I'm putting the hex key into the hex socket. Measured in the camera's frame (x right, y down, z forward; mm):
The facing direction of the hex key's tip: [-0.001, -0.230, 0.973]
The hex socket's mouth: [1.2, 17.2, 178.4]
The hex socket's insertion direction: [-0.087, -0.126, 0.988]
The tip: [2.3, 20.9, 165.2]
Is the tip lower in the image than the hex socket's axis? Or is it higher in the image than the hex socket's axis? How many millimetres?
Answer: lower, 2.0 mm
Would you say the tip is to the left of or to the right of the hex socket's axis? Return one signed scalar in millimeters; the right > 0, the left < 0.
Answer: -0.1
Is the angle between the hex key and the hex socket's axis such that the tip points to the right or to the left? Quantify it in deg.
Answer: right, 5 degrees
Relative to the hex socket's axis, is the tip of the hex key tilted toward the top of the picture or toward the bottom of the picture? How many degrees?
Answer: up, 6 degrees
